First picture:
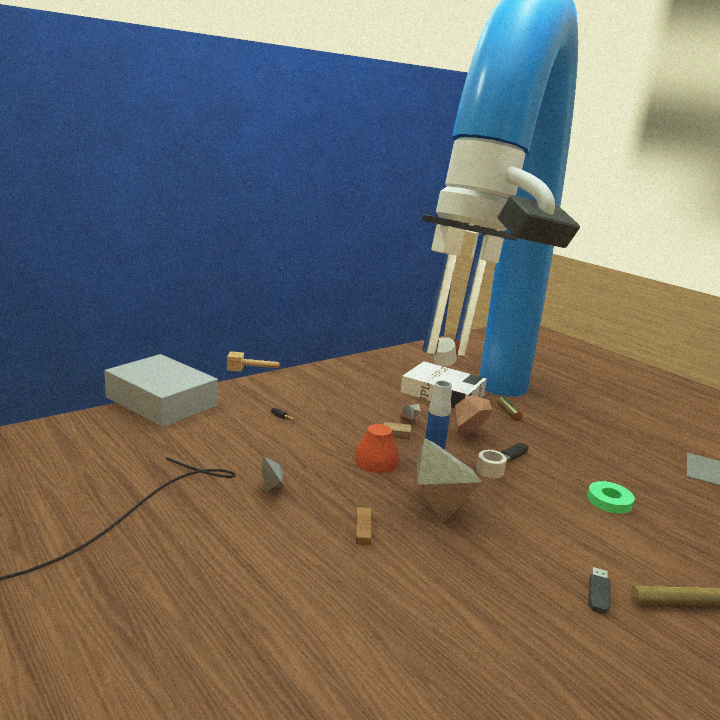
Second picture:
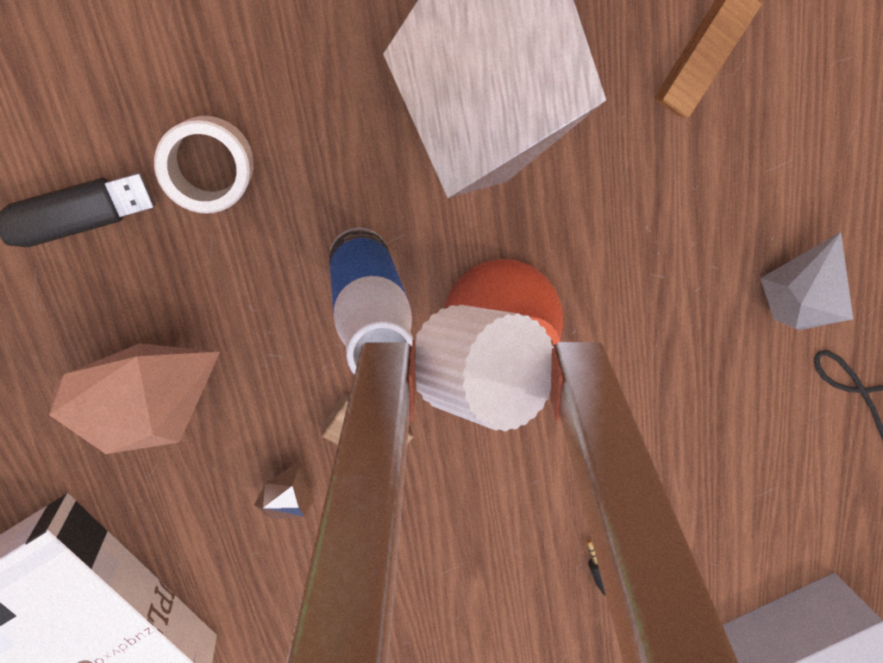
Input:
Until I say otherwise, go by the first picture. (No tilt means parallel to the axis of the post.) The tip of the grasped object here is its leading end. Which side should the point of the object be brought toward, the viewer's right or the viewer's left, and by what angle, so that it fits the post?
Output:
The viewer's left, 11°
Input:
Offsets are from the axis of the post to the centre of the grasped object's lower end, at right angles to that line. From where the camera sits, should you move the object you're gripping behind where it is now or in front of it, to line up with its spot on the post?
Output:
Behind
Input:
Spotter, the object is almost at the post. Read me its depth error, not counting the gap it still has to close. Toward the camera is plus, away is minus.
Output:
+18.0 mm
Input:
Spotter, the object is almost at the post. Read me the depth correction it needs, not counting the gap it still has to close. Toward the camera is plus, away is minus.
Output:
-18.0 mm
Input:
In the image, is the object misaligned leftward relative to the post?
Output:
Yes
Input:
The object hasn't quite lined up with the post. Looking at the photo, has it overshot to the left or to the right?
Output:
It has overshot to the left.
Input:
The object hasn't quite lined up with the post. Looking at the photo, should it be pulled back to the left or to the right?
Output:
It should be pulled back to the right.
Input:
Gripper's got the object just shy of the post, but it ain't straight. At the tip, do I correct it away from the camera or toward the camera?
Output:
Toward
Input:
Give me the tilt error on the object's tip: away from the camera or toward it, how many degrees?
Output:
Away from the camera, 24°
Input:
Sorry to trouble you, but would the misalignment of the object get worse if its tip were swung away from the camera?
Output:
Yes
